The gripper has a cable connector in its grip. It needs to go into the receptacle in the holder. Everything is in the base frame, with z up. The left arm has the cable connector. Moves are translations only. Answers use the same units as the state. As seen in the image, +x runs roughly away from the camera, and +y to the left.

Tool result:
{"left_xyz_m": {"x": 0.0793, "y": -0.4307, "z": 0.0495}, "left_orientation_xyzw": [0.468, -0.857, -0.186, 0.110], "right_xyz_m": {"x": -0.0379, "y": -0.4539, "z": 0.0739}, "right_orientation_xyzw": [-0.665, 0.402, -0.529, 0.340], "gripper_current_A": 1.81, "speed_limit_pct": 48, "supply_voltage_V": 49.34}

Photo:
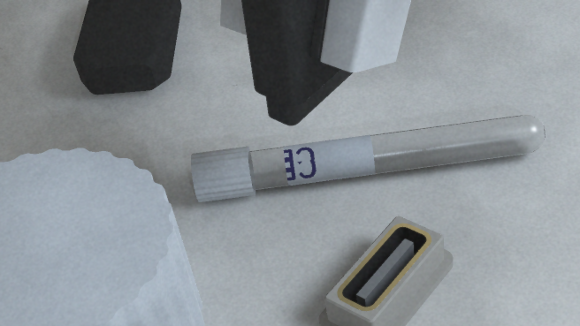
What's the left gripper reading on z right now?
0.0495
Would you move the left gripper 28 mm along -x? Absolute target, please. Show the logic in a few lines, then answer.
Now at {"x": 0.0793, "y": -0.4307, "z": 0.0495}
Move by {"x": -0.0280, "y": 0.0000, "z": 0.0000}
x: 0.0793 - 0.0280 = 0.0513
y: -0.4307 + 0.0000 = -0.4307
z: 0.0495 + 0.0000 = 0.0495
Answer: {"x": 0.0513, "y": -0.4307, "z": 0.0495}
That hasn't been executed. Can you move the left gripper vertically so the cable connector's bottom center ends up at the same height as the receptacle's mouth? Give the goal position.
{"x": 0.0793, "y": -0.4307, "z": 0.0230}
